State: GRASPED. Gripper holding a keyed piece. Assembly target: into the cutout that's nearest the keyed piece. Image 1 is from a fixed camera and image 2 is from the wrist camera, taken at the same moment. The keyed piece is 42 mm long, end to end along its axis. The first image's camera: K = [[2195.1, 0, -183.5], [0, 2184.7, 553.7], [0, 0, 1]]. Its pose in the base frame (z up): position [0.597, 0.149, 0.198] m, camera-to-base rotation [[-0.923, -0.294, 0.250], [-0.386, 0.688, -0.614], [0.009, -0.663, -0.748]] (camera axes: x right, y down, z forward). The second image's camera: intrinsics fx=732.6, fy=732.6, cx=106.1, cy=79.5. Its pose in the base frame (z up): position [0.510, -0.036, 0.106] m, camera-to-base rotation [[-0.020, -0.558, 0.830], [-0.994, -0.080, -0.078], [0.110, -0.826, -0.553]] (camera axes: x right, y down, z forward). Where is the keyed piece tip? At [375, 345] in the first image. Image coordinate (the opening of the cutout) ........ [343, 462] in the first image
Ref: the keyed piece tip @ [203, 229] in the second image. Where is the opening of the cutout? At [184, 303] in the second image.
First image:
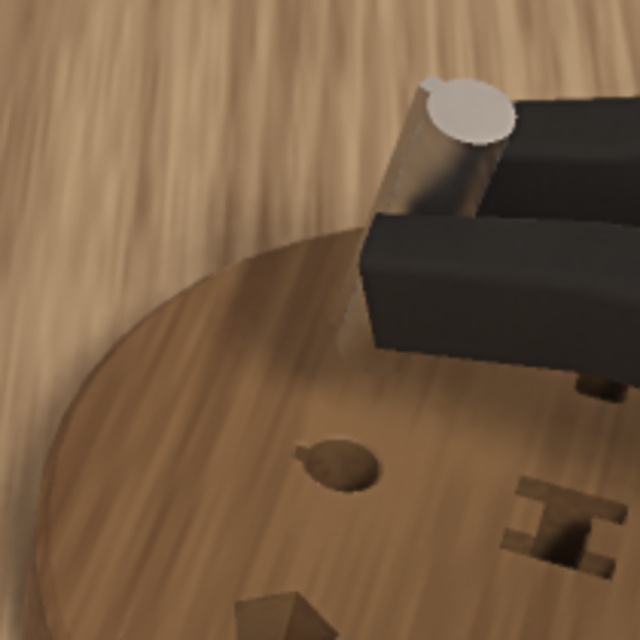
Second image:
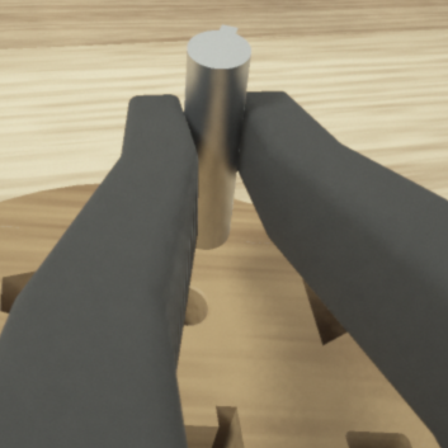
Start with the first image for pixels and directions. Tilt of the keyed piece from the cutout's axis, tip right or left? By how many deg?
5 deg left
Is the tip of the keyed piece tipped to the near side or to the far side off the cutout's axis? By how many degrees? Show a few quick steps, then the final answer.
If it were straight, the keyed piece would be seen about 49° from end-on
It's seen about 41° from end-on
Its tail end leans 49 - 41 = 8° to the near side, so its tip points to the far side
Final answer: 8 deg to the far side
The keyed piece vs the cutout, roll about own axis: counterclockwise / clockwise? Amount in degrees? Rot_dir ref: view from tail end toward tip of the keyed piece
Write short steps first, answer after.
Across its tip, its midline runs from [340, 319] to [410, 371]
Matched to the cutout, that would run from [332, 330] to [418, 359]
So it's rolled about 23° clockwise
Final answer: 23 deg clockwise
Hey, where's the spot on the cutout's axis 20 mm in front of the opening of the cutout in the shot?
[372, 354]
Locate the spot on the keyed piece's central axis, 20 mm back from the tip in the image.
[417, 242]
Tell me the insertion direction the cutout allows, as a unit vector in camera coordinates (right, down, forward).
[-0.01, 0.66, 0.75]
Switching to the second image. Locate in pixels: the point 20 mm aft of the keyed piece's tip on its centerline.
[210, 153]
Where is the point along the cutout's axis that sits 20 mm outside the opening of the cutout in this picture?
[202, 234]
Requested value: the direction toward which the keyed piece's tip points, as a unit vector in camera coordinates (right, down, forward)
[0.03, 0.78, 0.63]
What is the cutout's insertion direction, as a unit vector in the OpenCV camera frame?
[-0.11, 0.83, 0.55]
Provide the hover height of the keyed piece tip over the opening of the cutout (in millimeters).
21.6
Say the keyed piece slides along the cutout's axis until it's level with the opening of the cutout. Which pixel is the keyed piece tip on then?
[184, 303]
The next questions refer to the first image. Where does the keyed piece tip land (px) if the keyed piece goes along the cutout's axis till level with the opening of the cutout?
[343, 462]
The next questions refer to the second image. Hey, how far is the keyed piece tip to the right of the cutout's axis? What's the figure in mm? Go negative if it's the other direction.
0.0
